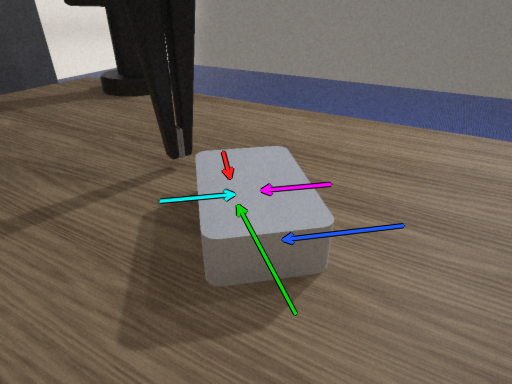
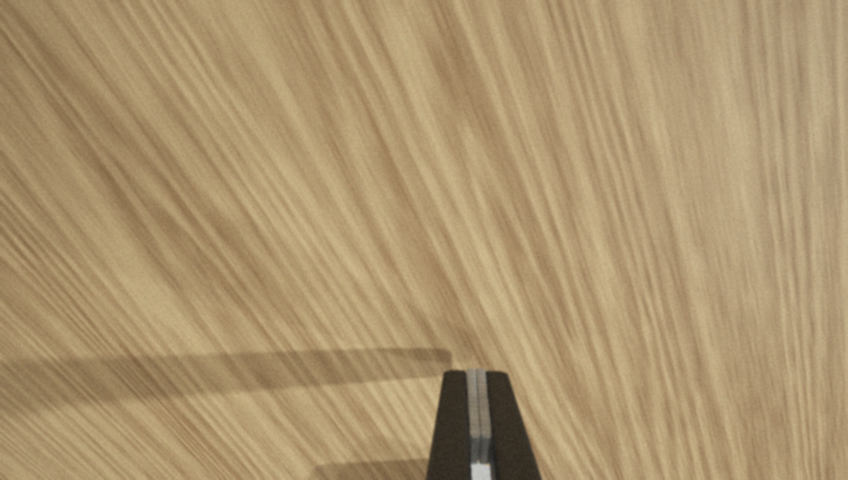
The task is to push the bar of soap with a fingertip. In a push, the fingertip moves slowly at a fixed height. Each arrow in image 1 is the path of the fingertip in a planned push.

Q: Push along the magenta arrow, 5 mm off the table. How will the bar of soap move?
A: It slides, and turns counterclockwise by about 25° (seen from above).
